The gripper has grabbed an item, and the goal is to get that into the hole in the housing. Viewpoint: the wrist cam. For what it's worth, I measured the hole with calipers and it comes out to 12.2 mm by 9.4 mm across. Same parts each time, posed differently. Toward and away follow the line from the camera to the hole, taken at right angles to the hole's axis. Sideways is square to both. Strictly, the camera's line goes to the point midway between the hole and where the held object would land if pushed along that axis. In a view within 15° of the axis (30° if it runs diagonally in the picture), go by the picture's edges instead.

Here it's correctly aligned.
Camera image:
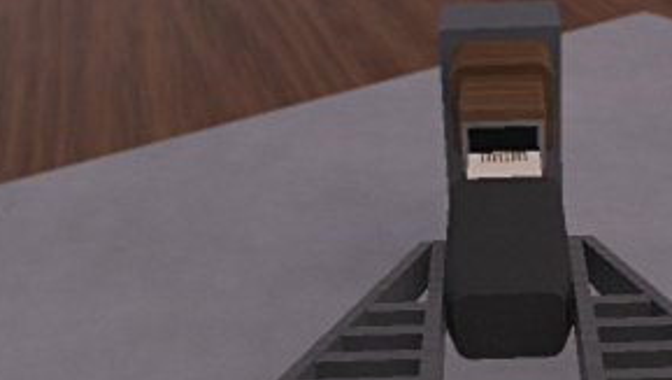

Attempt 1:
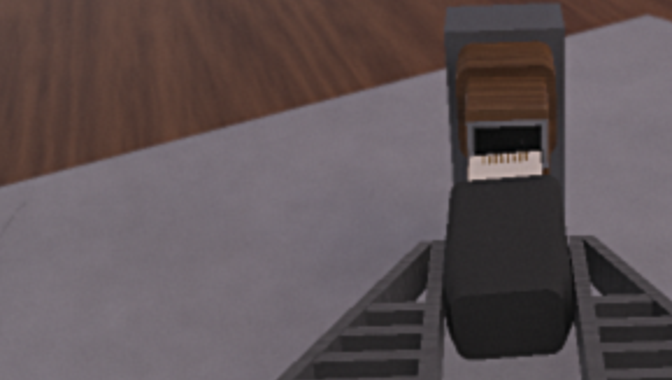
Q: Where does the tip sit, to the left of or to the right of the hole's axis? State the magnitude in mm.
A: Left, 0.4 mm
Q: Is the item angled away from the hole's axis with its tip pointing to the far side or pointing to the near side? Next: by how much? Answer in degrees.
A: 0°
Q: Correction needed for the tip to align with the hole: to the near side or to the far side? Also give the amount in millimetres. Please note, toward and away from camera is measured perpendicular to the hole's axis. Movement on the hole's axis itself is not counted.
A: Far side, 1.4 mm
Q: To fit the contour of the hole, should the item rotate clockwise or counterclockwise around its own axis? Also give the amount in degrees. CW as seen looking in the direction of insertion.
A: Clockwise, 3°
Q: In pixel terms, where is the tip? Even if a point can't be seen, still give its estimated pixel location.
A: (506, 172)
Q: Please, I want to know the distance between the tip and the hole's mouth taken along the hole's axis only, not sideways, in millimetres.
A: 15.2 mm

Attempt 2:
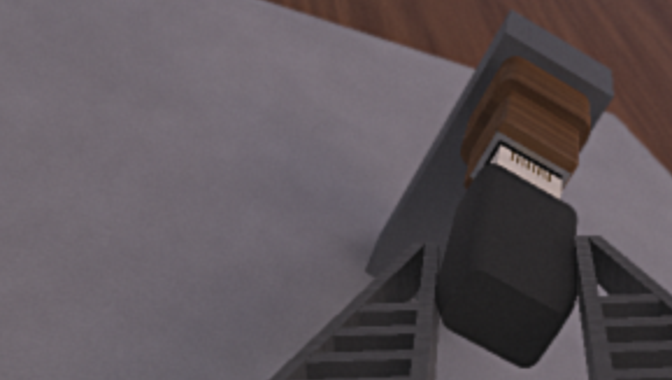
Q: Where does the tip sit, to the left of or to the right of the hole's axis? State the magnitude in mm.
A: Right, 0.2 mm
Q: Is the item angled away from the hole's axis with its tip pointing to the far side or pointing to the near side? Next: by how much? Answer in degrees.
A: 0°
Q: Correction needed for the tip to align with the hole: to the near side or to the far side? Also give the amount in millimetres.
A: Near side, 0.1 mm
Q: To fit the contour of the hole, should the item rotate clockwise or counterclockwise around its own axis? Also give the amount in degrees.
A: 0°
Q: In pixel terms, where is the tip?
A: (521, 178)
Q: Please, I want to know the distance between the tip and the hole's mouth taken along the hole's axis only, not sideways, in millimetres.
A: 1.1 mm

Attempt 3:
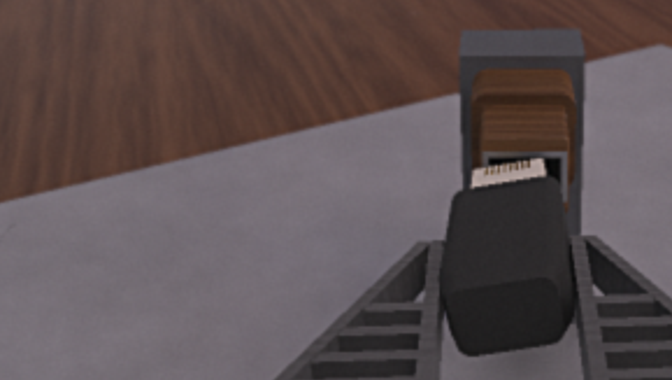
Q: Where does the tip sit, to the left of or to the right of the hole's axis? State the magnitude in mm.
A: Left, 2.3 mm
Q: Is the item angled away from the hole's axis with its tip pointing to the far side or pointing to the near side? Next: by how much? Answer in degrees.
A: Far side, 2°
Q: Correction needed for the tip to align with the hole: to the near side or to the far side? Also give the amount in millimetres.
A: Far side, 0.2 mm
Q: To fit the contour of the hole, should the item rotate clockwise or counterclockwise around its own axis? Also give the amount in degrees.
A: Clockwise, 10°
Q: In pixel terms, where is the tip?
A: (511, 182)
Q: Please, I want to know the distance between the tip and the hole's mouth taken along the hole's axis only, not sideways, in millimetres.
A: 2.4 mm

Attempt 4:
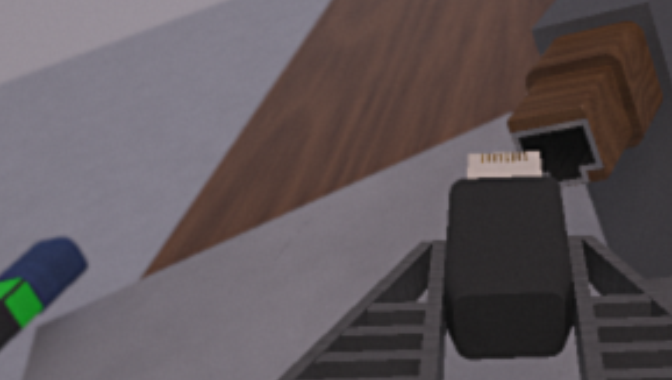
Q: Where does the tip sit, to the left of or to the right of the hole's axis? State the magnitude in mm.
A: Left, 5.3 mm
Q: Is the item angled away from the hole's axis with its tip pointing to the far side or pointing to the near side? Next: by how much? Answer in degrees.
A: Far side, 16°
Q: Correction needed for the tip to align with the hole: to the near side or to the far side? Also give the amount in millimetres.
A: Near side, 3.7 mm
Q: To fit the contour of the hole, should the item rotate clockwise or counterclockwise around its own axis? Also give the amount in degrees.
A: Counterclockwise, 18°
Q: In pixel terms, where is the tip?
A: (504, 170)
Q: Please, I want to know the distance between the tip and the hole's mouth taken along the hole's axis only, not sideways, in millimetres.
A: 8.3 mm

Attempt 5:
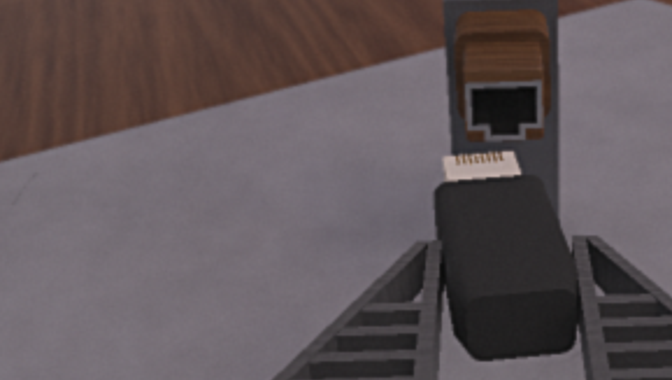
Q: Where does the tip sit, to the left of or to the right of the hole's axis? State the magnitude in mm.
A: Left, 4.6 mm
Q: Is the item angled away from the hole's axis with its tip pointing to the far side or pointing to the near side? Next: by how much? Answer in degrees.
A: 0°
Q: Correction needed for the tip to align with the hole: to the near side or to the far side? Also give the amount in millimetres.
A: Near side, 0.9 mm
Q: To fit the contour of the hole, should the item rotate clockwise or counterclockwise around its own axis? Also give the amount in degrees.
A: 0°
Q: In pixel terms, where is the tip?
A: (478, 172)
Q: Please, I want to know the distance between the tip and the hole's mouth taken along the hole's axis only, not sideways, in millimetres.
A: 28.4 mm

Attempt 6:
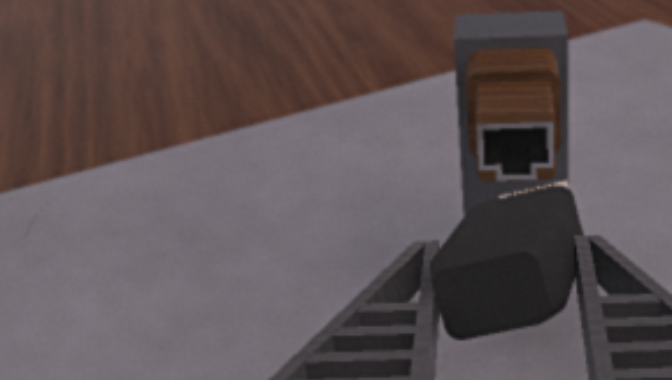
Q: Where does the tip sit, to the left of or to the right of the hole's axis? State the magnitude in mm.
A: Right, 3.1 mm
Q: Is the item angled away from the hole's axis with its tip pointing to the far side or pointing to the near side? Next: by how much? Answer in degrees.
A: Far side, 12°
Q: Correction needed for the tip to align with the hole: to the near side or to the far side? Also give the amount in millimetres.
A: Far side, 0.1 mm
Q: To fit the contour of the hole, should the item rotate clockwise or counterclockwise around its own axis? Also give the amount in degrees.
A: Clockwise, 14°
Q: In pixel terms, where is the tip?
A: (538, 206)
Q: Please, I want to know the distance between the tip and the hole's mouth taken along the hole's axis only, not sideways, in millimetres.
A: 27.7 mm

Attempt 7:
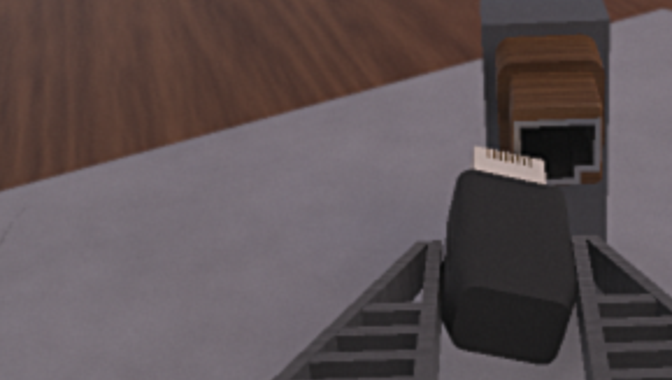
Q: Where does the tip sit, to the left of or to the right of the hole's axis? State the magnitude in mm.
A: Left, 9.2 mm
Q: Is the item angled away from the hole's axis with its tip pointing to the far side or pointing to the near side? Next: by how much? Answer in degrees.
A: 0°
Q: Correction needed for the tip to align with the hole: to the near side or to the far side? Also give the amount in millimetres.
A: Near side, 2.6 mm
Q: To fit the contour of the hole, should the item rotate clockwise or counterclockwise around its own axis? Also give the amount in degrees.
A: Counterclockwise, 15°
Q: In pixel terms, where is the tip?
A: (504, 170)
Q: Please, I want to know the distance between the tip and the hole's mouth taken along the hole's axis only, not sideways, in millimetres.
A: 1.2 mm
